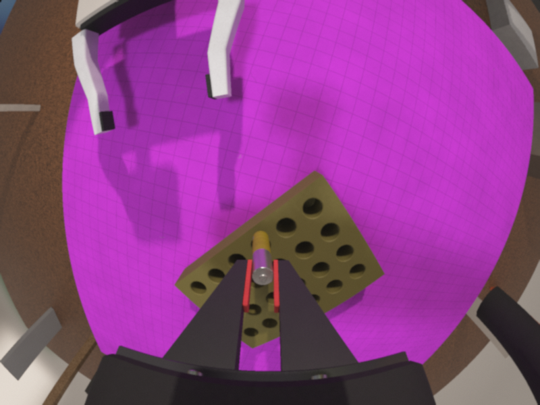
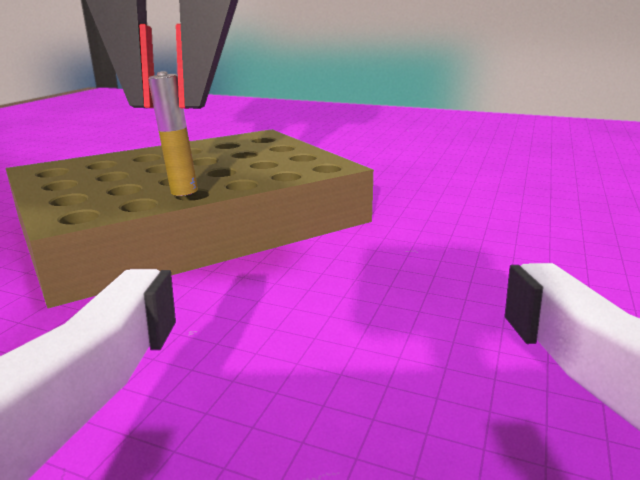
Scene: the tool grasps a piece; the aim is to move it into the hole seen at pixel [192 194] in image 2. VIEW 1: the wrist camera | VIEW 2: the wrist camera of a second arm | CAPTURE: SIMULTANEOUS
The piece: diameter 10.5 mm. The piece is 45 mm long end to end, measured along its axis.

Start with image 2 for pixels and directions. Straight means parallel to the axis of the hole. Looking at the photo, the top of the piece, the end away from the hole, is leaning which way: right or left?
left

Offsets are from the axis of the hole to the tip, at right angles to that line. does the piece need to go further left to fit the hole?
no

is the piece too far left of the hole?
yes

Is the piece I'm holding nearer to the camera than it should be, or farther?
It's nearer than it should be.
